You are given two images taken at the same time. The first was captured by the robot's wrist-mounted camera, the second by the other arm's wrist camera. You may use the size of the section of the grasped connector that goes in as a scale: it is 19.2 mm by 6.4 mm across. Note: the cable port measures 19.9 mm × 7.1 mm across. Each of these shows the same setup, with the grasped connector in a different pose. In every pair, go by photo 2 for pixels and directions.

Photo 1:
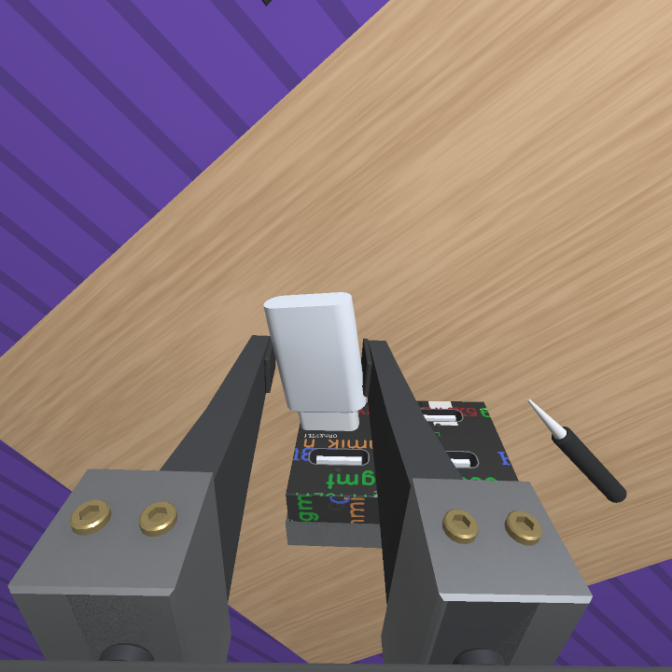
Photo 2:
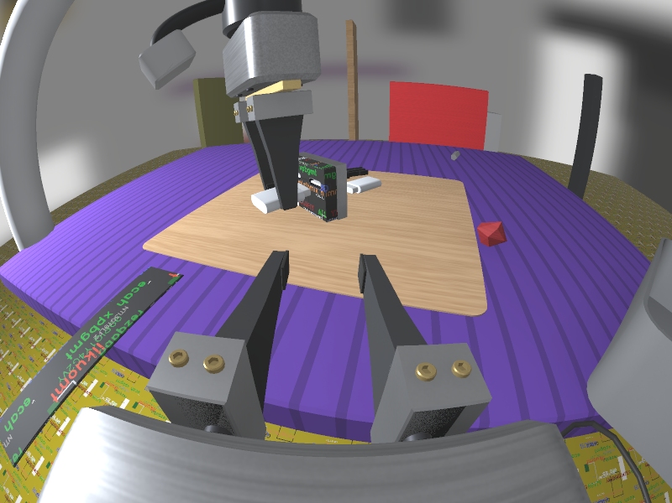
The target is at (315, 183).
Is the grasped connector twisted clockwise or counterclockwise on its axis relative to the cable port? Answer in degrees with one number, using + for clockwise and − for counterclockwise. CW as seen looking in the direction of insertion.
9
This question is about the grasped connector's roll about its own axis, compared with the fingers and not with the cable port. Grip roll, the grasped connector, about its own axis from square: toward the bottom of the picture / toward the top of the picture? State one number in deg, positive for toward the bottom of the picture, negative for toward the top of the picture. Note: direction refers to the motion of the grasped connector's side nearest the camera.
13
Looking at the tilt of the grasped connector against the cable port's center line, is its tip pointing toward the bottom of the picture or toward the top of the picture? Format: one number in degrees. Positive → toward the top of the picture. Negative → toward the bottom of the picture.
3
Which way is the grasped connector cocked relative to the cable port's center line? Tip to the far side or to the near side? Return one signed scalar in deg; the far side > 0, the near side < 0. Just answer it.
6
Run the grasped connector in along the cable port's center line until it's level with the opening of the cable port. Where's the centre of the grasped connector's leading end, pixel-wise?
(316, 185)

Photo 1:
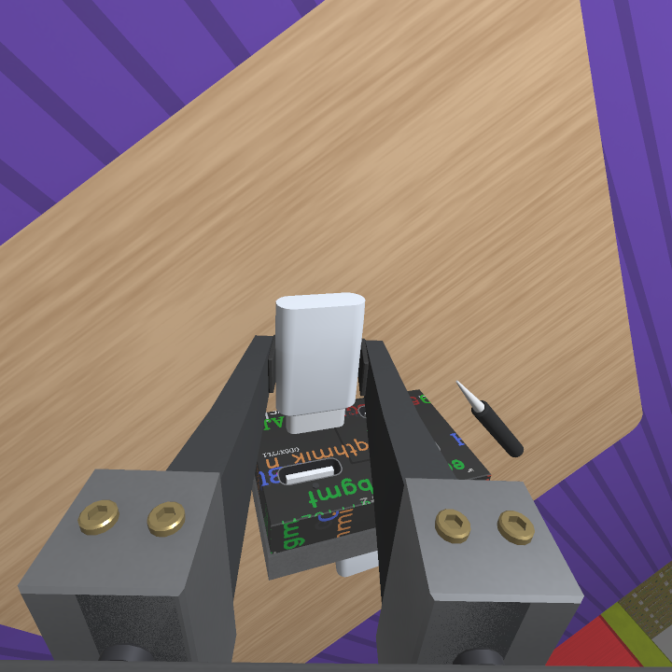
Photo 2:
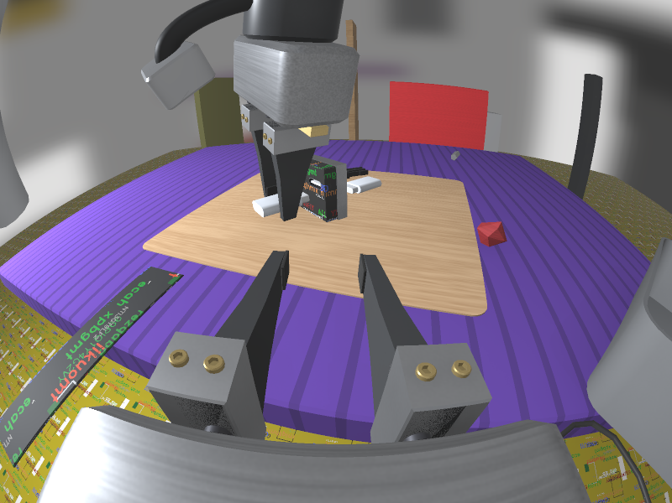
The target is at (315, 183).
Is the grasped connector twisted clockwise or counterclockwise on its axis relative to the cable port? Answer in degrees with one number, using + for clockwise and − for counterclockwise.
1
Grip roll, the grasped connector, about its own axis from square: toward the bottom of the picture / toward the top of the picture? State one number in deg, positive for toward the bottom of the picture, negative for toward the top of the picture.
-17
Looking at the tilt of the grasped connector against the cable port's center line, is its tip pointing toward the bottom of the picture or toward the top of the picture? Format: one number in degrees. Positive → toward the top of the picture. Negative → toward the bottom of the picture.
0
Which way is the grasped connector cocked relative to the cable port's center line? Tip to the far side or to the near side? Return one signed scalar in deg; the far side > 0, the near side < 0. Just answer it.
0
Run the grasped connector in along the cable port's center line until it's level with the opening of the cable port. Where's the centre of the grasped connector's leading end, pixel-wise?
(313, 193)

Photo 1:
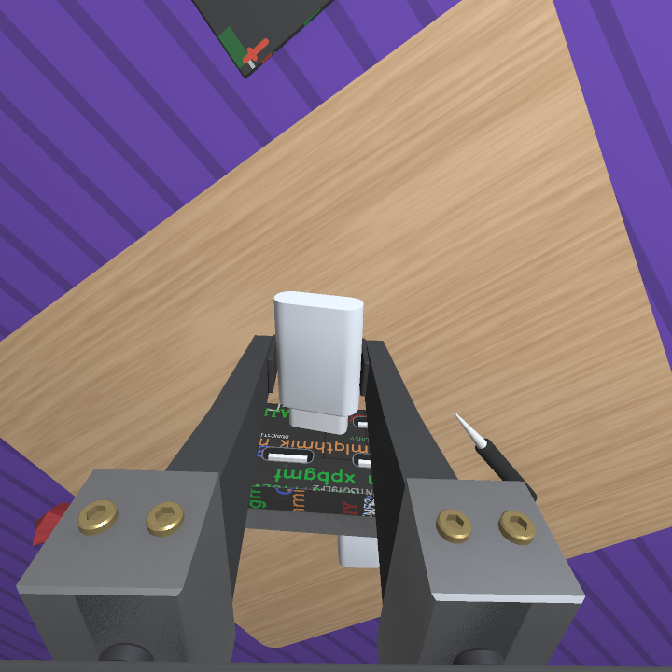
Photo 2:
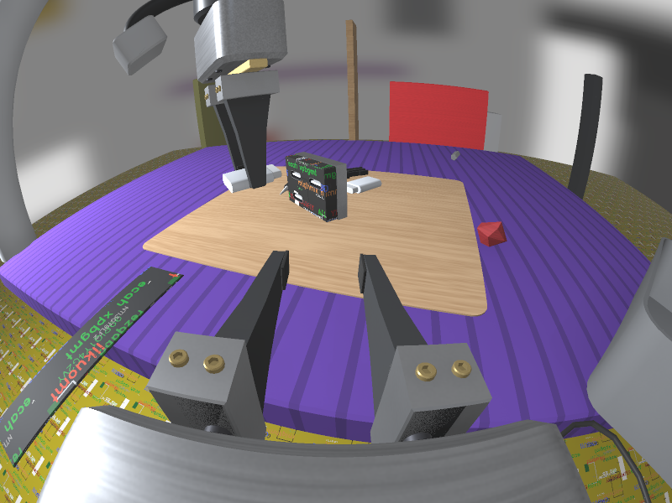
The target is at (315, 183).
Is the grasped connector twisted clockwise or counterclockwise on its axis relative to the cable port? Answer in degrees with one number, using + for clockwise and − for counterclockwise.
11
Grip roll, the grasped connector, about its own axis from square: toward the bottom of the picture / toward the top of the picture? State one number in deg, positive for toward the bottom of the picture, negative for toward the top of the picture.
14
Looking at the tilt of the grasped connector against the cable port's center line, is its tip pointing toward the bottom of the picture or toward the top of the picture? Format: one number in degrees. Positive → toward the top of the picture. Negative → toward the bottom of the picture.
1
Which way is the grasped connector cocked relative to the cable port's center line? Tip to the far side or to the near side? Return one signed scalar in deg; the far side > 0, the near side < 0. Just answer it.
2
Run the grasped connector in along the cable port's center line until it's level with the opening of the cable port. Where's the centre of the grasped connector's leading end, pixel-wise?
(306, 163)

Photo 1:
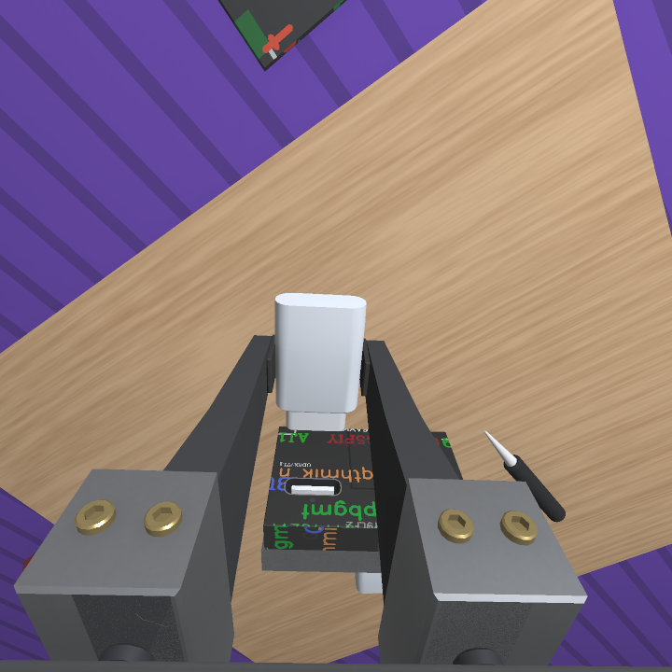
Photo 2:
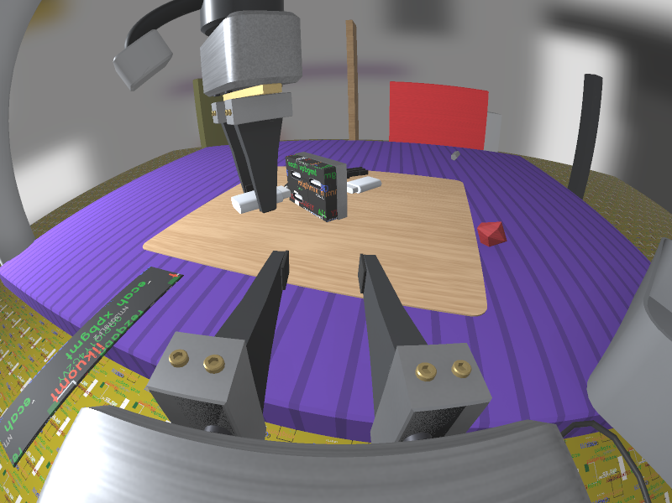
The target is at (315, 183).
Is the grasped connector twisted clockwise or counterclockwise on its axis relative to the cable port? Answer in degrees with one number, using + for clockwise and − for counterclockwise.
0
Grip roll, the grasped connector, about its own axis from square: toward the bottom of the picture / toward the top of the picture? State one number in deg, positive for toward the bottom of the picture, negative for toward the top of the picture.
0
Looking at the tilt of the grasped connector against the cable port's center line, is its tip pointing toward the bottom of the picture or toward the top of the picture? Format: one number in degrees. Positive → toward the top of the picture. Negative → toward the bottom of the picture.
0
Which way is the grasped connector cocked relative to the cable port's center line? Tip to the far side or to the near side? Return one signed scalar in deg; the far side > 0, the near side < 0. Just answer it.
0
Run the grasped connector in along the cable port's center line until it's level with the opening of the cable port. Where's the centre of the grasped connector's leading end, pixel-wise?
(315, 183)

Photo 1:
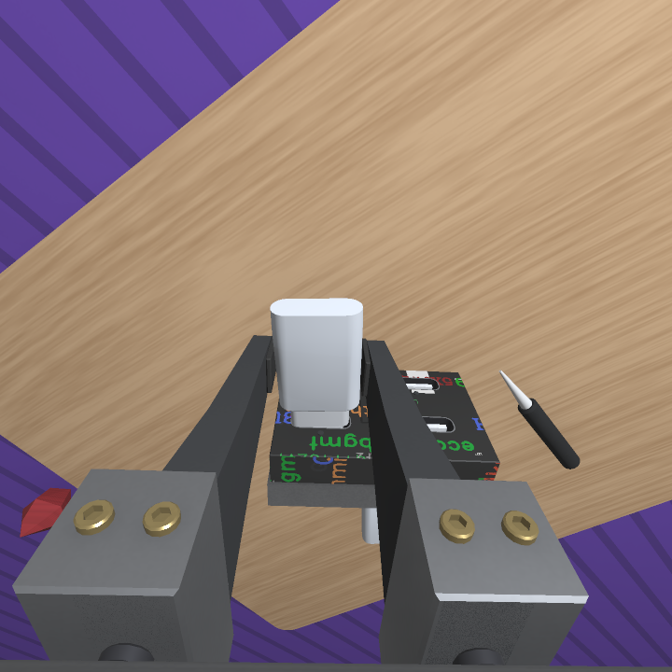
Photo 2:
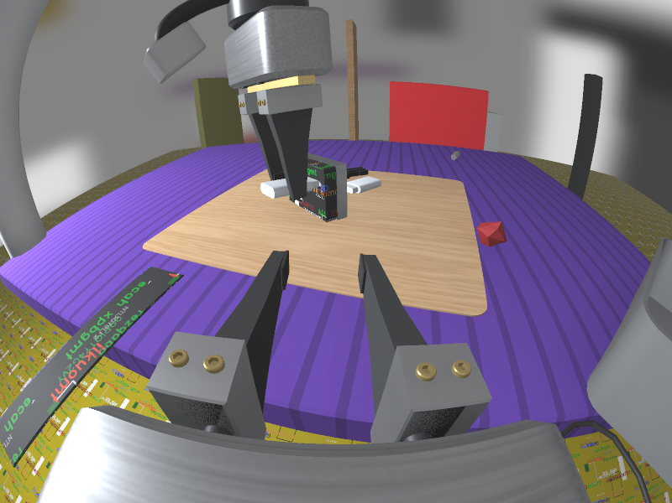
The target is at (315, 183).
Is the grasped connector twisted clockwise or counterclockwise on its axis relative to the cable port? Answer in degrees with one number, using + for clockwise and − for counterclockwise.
0
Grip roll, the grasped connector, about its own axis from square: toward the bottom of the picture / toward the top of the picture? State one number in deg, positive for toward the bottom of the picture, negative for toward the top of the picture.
0
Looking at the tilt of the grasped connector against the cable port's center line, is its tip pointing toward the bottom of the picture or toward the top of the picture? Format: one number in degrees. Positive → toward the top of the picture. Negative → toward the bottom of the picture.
-3
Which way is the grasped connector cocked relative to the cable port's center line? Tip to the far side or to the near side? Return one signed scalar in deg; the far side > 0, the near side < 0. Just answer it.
5
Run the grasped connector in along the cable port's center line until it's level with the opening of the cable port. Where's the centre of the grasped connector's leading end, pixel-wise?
(315, 181)
